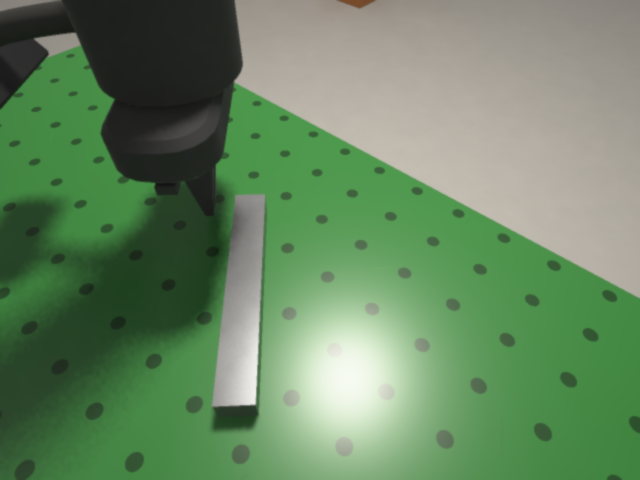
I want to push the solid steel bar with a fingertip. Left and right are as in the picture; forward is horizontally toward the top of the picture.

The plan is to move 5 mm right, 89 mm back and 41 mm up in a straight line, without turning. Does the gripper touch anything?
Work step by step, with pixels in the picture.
Path of the gripper's tip: (210, 210) to (176, 284)
Height above the table: 5 mm to 46 mm
Nothing is in the way.
Answer: No.
